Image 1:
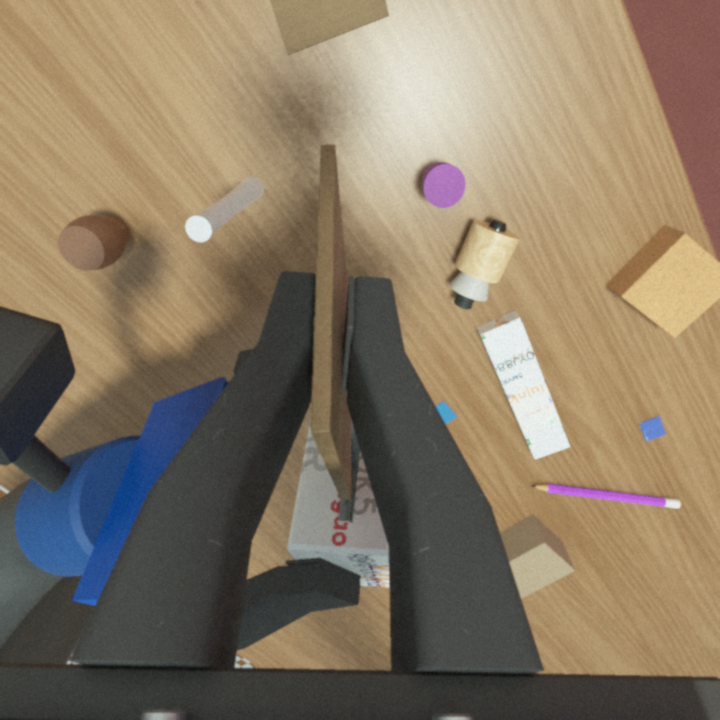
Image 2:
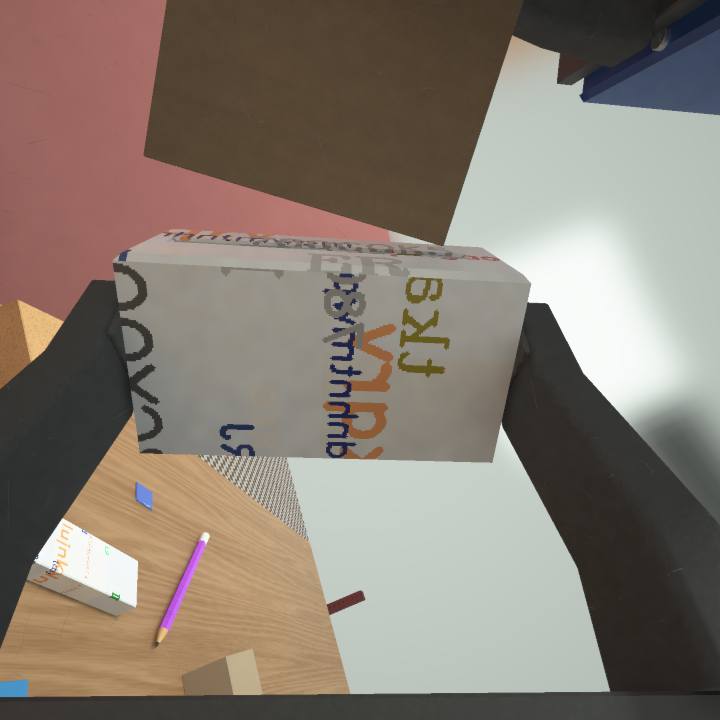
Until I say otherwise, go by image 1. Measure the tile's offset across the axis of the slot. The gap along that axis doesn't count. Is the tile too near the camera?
No
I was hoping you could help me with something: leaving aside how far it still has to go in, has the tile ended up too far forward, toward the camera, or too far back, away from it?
back
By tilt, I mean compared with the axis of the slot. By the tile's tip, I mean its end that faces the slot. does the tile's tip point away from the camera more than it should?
yes
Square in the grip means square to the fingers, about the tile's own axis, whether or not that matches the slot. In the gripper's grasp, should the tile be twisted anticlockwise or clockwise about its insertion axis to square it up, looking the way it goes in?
Clockwise
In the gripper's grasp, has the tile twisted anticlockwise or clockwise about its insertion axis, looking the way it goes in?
Anticlockwise
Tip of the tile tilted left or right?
Left
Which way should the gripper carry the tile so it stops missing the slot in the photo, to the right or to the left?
It should carry it to the right.
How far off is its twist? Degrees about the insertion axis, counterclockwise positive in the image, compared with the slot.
+5
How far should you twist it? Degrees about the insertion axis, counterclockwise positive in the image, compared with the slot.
-5
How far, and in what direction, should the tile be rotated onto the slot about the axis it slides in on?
5 degrees clockwise
